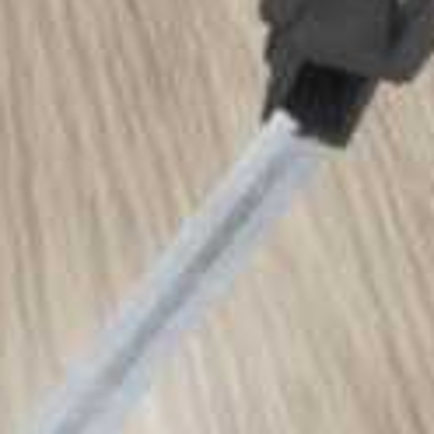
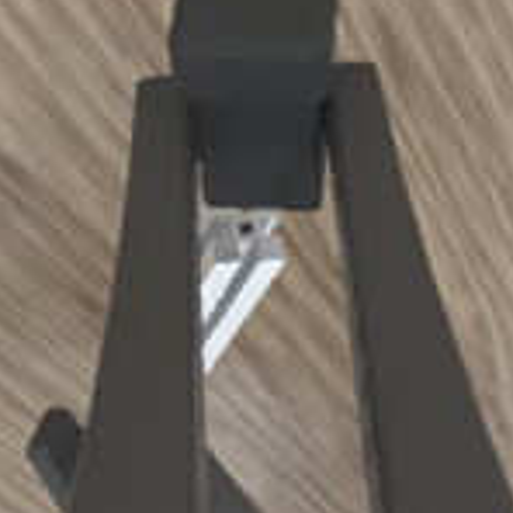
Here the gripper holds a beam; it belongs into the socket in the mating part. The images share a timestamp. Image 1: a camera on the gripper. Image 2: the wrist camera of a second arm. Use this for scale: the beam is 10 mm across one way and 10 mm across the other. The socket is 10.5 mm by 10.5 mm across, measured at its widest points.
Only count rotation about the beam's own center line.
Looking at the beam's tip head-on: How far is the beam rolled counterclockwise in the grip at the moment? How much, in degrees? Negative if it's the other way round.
20
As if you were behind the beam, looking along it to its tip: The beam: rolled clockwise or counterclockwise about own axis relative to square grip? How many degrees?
20° clockwise
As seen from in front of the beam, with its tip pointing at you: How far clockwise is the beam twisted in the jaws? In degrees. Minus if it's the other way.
-20
